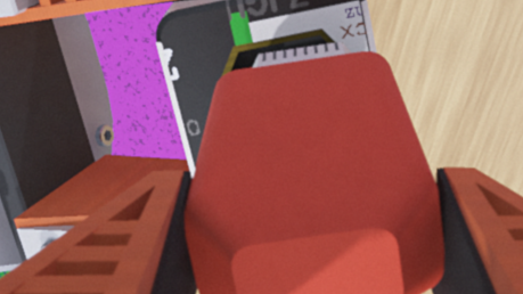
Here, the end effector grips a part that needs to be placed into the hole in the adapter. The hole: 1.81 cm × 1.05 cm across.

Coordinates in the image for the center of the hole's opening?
(286, 76)
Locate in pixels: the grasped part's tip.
(305, 79)
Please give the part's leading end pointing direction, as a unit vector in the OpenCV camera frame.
[-0.02, -0.31, 0.95]
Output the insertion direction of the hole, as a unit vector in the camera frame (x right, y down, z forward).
[-0.01, -0.28, 0.96]
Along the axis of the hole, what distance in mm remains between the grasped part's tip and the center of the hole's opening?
3.9 mm
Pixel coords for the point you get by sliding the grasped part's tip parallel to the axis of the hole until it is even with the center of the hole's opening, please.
(304, 71)
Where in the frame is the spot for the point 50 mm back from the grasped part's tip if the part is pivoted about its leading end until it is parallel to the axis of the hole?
(313, 247)
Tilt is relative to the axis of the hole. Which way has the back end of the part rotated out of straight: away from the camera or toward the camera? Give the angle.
Away from the camera, 2.1°
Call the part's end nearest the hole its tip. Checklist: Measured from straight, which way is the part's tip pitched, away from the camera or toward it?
The tip is pitched 2.1° toward the camera.
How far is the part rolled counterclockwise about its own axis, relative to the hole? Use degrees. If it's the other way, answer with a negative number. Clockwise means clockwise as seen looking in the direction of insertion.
-3.1
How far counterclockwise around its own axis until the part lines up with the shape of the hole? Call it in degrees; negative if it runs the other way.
3.1
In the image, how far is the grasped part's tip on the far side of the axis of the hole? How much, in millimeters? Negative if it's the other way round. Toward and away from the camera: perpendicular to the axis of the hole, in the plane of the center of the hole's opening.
-0.7
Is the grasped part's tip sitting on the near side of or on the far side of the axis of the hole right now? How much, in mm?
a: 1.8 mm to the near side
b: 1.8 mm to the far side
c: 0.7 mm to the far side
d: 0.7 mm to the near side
d
